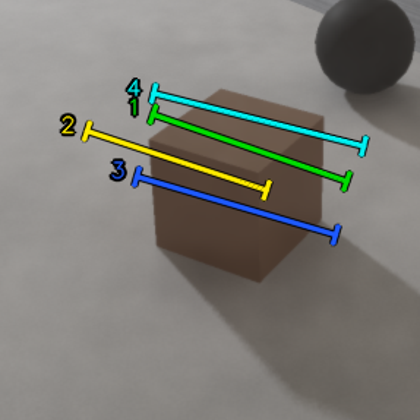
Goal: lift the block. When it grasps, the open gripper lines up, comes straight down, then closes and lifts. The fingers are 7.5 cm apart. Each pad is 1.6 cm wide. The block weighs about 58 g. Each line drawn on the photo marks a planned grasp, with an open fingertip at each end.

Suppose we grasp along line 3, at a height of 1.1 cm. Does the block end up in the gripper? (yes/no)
yes
